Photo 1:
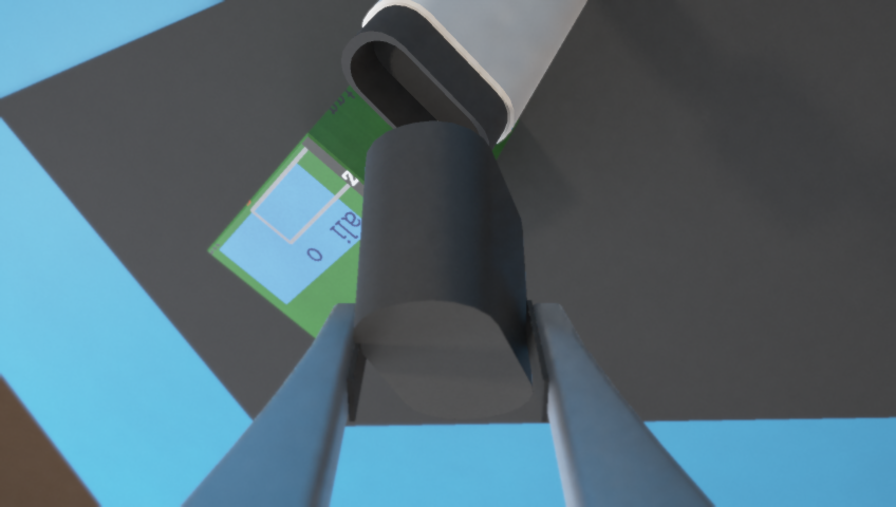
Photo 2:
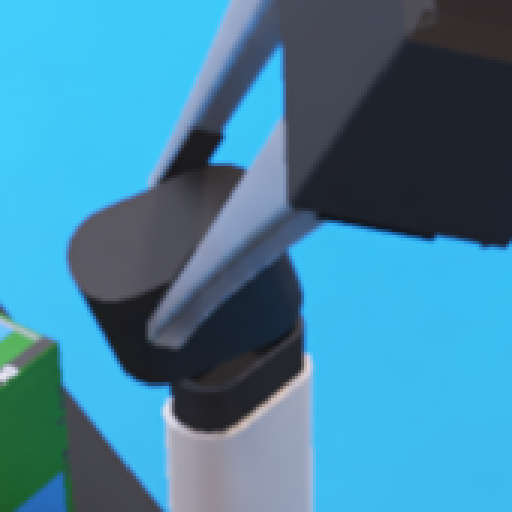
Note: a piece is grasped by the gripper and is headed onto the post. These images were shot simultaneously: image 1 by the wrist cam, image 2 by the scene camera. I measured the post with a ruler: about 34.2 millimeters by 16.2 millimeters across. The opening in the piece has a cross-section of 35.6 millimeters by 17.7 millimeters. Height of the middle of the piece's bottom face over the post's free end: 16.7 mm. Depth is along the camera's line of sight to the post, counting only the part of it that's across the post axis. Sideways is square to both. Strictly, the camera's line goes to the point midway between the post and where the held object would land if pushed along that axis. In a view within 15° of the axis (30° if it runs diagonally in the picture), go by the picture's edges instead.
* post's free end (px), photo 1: (415,106)
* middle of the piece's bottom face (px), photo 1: (447,196)
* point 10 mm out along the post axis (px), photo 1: (393,135)
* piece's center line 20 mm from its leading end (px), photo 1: (447,292)
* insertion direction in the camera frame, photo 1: [0.37, -0.64, 0.68]
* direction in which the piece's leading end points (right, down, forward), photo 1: [0.00, -0.82, 0.57]
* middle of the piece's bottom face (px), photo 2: (208,320)
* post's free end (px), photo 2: (237,344)
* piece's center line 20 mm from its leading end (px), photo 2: (184,268)
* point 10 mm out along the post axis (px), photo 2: (236,305)
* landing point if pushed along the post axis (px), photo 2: (211,385)
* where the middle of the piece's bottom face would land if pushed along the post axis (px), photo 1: (480,144)
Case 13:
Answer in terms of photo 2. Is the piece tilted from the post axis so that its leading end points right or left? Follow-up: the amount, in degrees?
12° right
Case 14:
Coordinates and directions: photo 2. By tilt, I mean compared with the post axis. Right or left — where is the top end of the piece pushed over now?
It is pushed over to the left.
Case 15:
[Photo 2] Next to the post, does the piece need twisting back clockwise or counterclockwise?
counterclockwise
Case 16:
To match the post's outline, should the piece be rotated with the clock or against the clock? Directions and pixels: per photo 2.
against
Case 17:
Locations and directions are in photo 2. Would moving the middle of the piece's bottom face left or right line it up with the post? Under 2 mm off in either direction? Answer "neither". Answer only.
right
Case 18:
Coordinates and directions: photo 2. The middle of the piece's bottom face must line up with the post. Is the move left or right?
right
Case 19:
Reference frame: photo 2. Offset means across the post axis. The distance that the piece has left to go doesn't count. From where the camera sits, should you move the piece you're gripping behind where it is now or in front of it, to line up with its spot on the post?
Behind
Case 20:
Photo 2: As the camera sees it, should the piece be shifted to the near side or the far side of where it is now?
the far side
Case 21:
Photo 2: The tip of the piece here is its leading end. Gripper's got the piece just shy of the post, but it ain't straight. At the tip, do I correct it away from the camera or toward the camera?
Toward
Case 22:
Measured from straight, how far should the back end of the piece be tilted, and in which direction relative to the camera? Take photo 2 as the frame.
21°, away from the camera
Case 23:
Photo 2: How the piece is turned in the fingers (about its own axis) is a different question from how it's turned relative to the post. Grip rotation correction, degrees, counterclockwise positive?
-18°
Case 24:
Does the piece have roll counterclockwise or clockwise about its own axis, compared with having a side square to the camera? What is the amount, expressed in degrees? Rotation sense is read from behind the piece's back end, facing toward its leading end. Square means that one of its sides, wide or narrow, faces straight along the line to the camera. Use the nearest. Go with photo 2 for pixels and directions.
3° clockwise
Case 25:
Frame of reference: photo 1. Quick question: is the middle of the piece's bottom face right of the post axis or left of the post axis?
right
